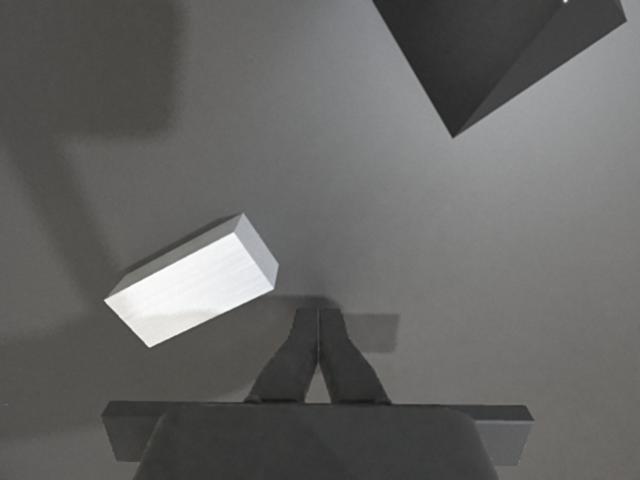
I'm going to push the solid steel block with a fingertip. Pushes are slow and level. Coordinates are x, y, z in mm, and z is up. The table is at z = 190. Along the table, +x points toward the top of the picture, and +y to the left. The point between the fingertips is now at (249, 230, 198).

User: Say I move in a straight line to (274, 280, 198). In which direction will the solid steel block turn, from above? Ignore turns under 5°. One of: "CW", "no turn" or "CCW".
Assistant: CCW

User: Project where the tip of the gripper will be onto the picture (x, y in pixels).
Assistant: (182, 267)
